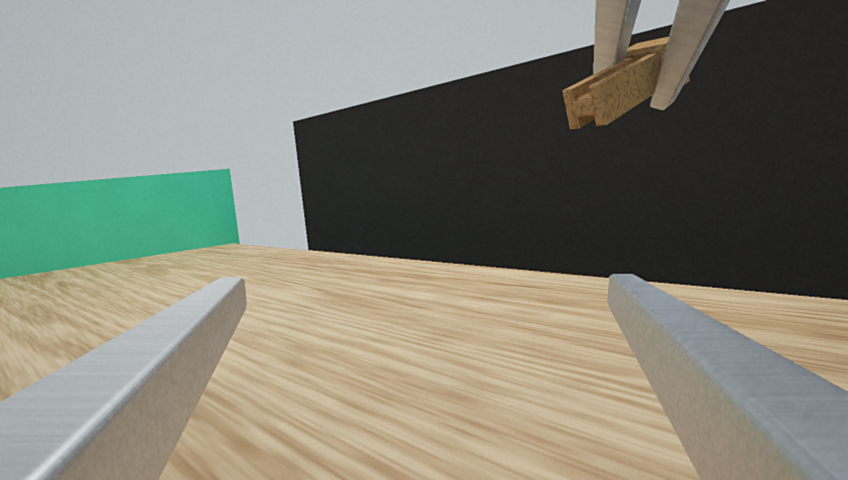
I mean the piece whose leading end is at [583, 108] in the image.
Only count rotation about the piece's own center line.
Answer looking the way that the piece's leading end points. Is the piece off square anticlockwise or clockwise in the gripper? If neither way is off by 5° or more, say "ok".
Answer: clockwise
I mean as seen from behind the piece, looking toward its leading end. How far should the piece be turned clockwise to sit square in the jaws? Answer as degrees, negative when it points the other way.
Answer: -25
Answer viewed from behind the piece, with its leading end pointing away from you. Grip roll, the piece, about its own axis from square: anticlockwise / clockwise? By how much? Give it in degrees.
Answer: 25° clockwise
